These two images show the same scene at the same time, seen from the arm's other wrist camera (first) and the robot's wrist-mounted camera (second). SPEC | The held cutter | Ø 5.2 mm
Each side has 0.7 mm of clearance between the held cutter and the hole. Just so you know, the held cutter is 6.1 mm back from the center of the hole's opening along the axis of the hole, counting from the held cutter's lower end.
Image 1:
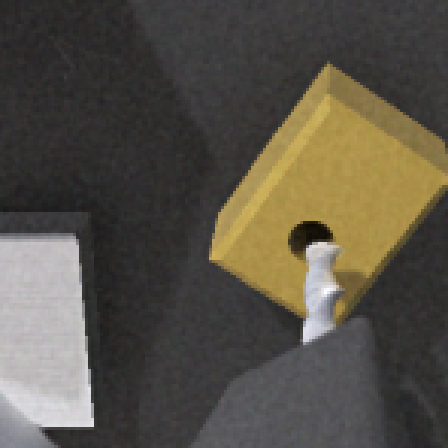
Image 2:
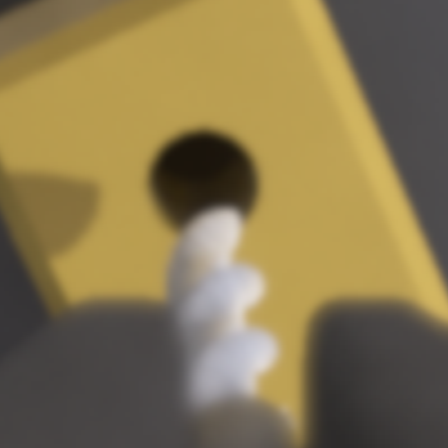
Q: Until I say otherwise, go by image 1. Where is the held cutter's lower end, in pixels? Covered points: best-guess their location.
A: [324, 250]
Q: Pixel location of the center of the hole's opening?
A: [311, 241]
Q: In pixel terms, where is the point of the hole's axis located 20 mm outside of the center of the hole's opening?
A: [308, 302]
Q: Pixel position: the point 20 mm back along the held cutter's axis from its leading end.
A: [324, 315]
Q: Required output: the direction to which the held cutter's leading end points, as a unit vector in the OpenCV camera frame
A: [0.00, -0.48, 0.88]
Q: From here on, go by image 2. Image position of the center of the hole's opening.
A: [203, 185]
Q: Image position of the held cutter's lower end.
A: [207, 249]
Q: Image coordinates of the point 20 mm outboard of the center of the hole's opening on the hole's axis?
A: [215, 266]
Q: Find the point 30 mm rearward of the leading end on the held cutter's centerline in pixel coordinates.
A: [229, 399]
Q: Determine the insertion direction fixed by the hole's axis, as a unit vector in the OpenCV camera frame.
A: [-0.03, -0.38, 0.92]
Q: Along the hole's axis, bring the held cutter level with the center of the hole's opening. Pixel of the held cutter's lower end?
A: [204, 225]
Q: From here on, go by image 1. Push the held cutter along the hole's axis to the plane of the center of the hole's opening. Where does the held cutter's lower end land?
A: [325, 233]
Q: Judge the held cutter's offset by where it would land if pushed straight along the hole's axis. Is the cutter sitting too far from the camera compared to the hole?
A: No
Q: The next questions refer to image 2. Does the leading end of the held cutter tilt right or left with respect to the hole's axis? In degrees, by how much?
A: 0.0°
